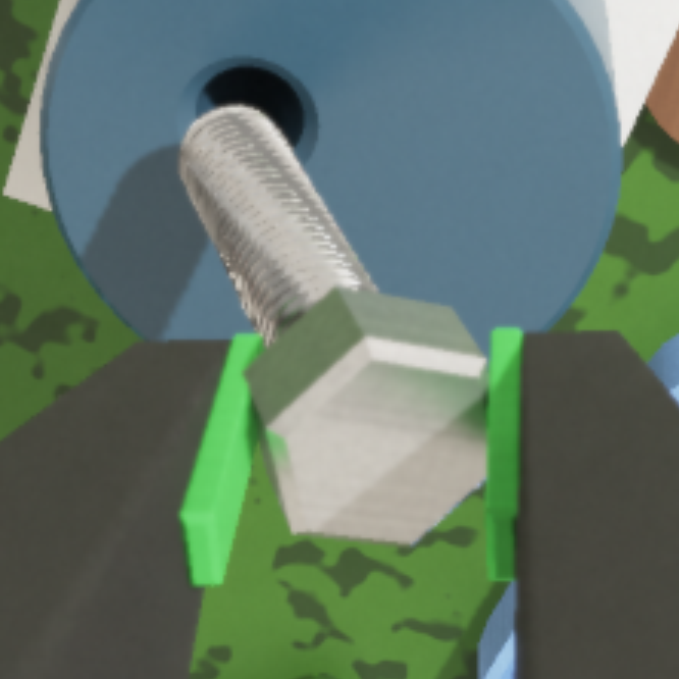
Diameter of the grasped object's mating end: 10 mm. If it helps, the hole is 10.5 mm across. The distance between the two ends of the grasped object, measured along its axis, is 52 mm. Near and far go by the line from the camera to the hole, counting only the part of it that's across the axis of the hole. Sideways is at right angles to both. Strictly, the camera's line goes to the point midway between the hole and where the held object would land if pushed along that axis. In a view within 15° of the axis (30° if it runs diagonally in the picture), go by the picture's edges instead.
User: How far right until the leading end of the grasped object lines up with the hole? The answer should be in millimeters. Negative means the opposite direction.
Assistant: +0.6
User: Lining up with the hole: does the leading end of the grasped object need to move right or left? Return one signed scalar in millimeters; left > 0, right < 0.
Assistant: -0.6
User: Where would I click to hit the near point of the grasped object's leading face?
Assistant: (244, 105)
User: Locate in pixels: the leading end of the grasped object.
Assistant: (230, 153)
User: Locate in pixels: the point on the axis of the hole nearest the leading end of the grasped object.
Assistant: (235, 159)
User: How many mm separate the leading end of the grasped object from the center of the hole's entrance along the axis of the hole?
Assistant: 8.3 mm
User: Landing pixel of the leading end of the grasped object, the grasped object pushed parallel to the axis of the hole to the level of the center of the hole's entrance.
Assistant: (242, 118)
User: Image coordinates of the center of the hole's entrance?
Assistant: (247, 123)
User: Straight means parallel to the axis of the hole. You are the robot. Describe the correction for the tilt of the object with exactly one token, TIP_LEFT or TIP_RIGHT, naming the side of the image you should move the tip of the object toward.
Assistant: TIP_RIGHT
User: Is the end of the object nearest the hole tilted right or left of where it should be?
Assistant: left
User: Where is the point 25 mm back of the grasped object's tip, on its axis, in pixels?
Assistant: (297, 277)
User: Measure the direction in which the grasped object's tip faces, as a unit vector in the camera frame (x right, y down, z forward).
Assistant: [-0.32, -0.45, 0.84]
